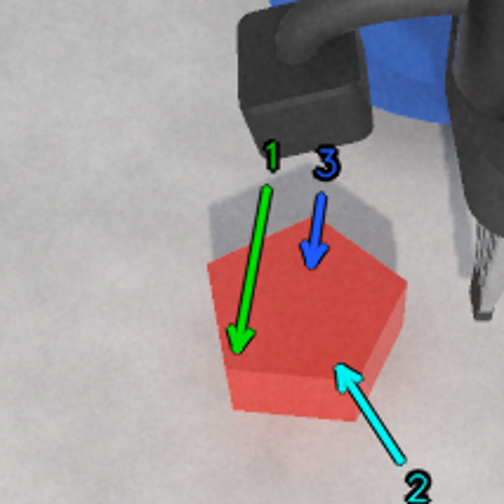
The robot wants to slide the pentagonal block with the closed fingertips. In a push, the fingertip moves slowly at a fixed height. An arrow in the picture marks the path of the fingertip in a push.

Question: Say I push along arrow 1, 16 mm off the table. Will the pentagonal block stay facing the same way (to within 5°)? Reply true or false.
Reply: false
